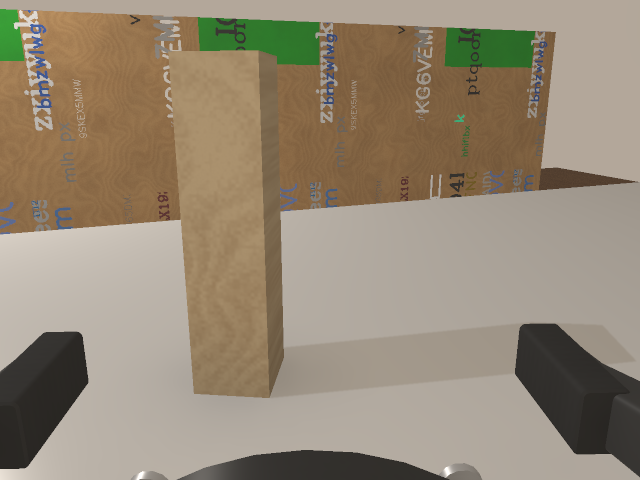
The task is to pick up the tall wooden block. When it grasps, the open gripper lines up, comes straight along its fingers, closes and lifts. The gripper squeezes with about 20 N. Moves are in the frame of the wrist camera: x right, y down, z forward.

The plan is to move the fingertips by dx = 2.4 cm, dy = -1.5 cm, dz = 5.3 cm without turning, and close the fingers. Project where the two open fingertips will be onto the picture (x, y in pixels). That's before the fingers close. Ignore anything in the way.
[221, 280] and [528, 276]

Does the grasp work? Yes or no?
No
